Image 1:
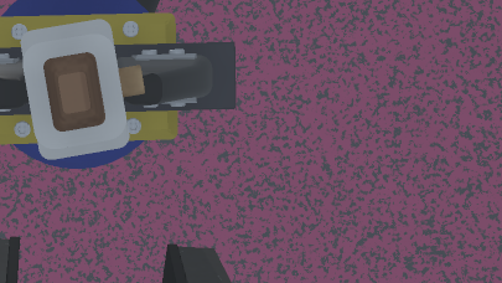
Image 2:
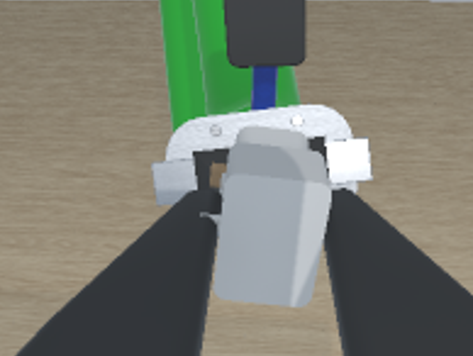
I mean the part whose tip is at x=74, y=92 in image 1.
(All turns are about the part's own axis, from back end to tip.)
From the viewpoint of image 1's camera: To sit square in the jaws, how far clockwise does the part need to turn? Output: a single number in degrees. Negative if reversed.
8
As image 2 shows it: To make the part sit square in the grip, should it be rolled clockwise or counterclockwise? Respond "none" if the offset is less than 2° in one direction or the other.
Counterclockwise
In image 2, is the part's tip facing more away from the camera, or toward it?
Away
